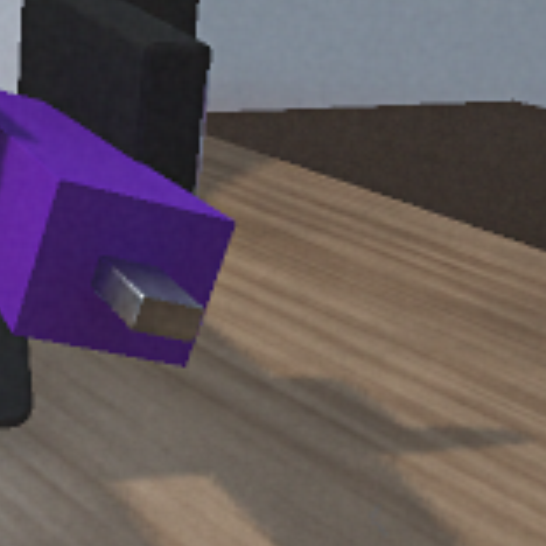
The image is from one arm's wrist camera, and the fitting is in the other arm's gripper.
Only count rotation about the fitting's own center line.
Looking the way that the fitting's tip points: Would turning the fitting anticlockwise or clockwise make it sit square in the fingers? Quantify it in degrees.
14° clockwise
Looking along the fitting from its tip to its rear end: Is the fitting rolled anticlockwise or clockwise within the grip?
clockwise
